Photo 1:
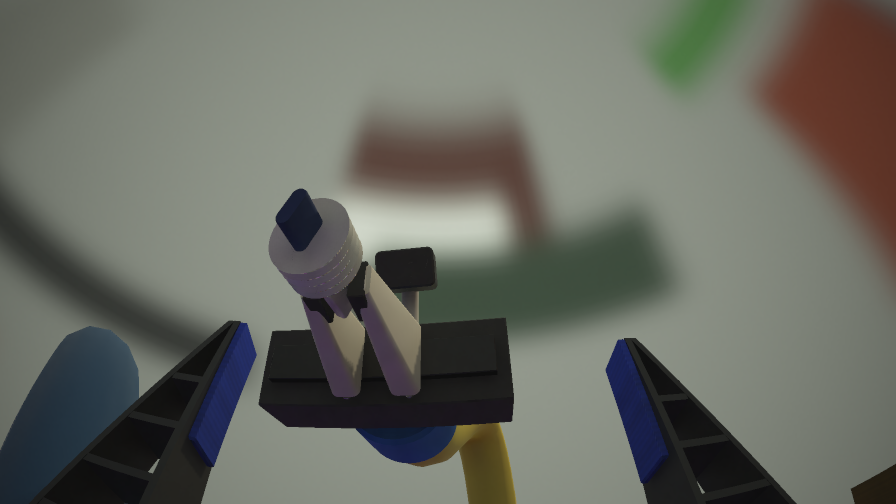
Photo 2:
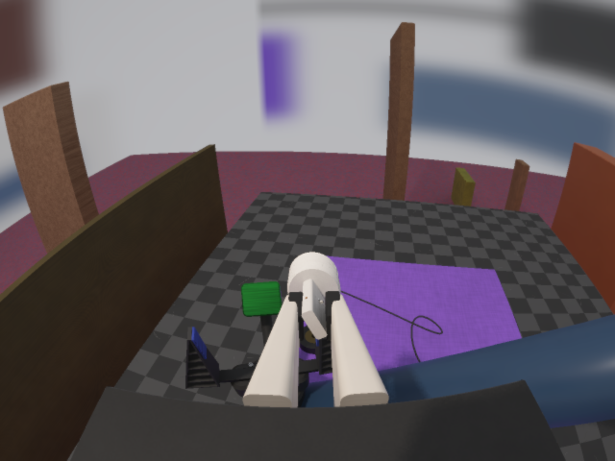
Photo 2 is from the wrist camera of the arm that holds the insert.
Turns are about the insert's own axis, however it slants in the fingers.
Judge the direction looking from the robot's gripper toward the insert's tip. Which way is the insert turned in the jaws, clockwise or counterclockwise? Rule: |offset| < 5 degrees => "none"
Counterclockwise
